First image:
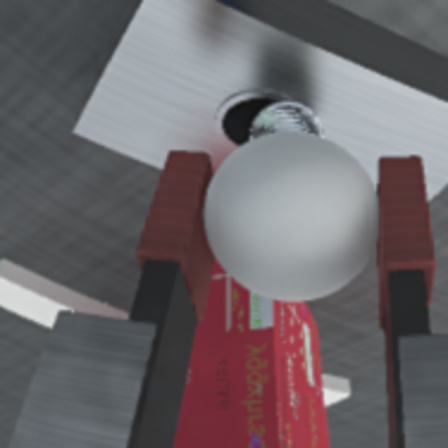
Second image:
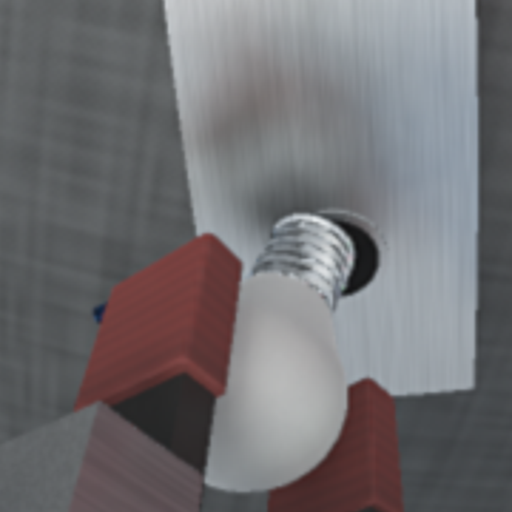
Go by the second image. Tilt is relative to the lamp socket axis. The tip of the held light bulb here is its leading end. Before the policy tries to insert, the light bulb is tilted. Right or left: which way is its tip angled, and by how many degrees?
Right, 16 degrees
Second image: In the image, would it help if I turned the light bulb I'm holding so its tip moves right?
No
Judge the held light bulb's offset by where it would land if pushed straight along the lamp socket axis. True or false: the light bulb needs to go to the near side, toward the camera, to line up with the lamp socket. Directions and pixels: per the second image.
False
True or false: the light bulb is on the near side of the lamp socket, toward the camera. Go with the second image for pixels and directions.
True
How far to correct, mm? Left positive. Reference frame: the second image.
-3.9 mm
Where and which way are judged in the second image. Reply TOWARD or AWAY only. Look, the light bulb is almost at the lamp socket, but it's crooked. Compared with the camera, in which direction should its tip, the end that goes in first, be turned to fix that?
AWAY
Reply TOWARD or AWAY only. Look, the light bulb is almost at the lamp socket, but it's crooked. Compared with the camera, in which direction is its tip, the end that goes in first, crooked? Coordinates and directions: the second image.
TOWARD
